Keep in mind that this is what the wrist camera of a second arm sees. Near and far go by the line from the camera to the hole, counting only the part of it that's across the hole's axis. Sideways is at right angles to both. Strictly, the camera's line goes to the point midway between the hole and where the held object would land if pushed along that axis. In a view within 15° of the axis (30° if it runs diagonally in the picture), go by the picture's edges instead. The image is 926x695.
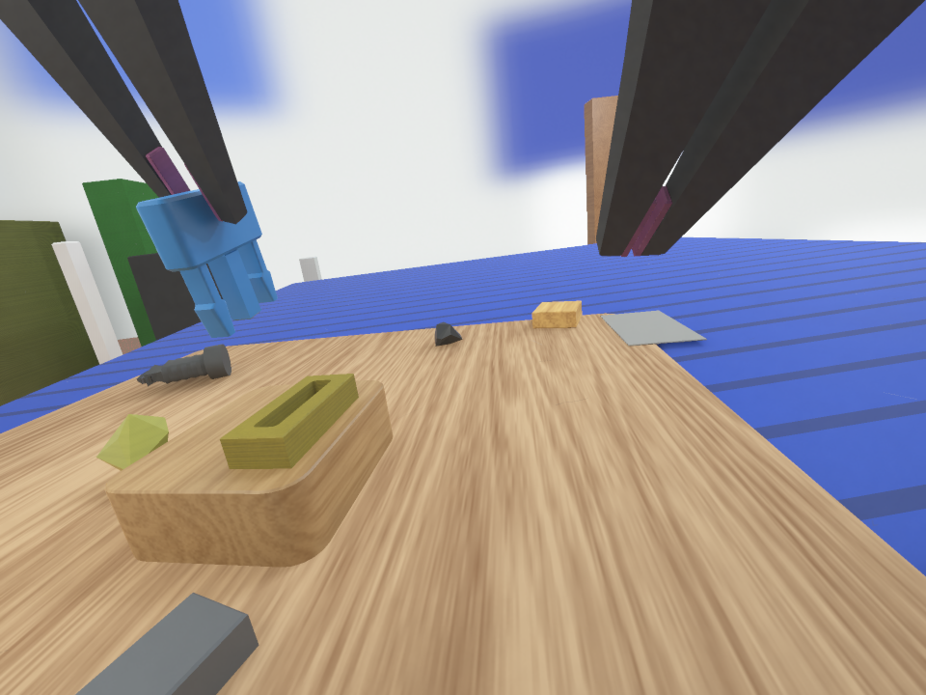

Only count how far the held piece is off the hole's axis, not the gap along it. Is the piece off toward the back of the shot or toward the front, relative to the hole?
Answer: Toward the back

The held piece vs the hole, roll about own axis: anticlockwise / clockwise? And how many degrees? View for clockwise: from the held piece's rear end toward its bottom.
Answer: Anticlockwise, 3 deg

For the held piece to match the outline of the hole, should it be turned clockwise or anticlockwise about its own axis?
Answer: Clockwise

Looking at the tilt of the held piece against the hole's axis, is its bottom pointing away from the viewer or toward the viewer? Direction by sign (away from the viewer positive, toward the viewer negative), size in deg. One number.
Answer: 10

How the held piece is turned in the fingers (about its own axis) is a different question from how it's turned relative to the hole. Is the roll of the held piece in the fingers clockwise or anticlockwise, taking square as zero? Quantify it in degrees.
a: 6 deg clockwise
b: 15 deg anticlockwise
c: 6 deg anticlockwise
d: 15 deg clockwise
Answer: b

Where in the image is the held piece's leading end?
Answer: [247, 316]

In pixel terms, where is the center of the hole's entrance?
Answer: [296, 400]

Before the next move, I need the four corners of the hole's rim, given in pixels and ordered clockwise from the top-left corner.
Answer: [251, 427], [312, 380], [332, 379], [275, 426]

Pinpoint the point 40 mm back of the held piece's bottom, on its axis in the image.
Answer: [199, 199]

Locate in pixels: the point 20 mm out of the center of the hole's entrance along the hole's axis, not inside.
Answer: [282, 346]

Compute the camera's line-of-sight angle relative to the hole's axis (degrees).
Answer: 70 deg

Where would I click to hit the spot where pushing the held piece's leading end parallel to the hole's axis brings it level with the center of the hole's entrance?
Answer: [268, 392]

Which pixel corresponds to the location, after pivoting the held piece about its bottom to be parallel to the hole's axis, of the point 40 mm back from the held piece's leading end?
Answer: [214, 198]
